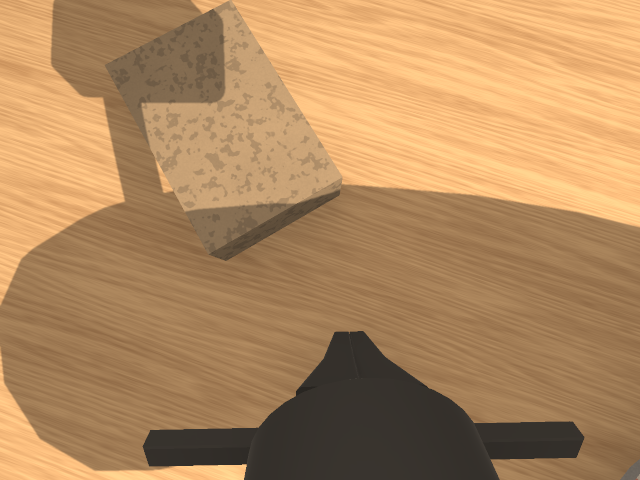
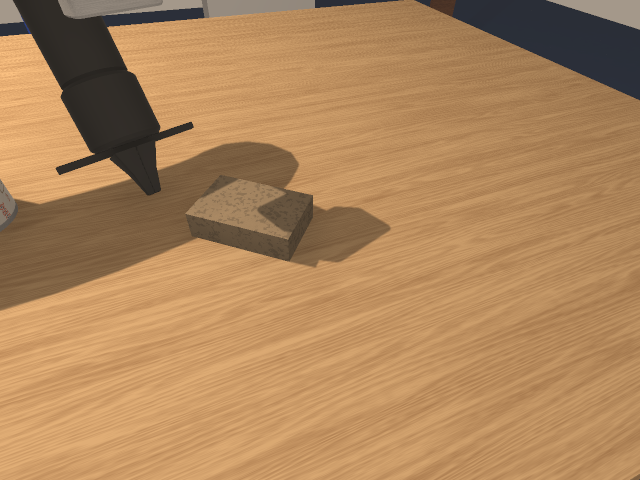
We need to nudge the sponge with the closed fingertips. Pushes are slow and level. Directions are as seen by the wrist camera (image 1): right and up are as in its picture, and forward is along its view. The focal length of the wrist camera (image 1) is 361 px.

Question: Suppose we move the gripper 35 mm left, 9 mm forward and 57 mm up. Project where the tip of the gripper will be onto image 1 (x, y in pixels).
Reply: (266, 197)

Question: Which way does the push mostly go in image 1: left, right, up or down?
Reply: up

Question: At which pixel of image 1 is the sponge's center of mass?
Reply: (228, 133)

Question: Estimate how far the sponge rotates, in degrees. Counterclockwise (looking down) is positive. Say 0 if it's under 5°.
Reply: 0

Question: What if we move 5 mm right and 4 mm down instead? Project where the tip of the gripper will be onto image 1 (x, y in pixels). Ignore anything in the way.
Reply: (362, 348)
